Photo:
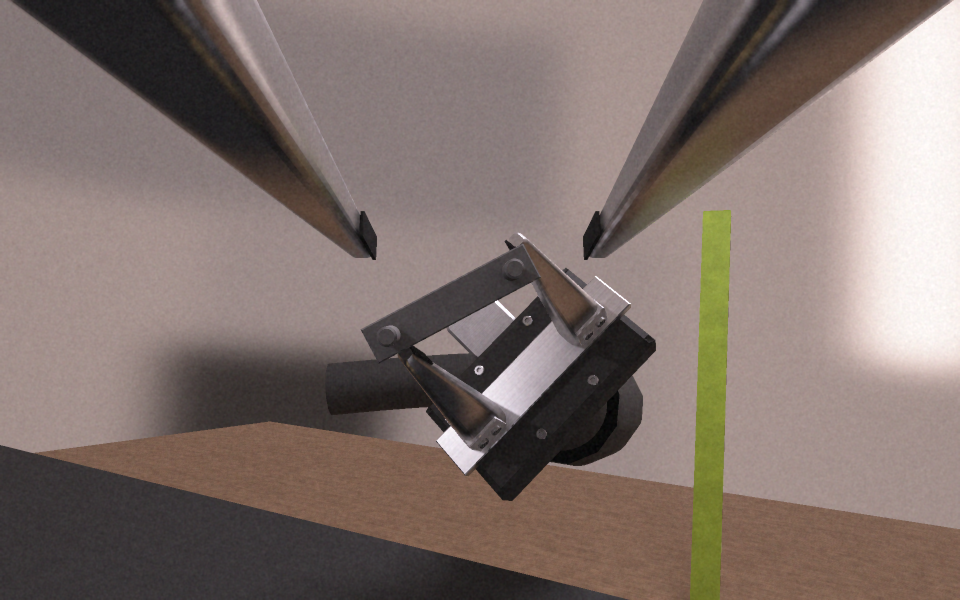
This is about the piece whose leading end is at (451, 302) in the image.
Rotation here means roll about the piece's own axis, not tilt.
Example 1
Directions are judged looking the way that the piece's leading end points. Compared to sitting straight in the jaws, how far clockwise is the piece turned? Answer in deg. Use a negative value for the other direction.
-18
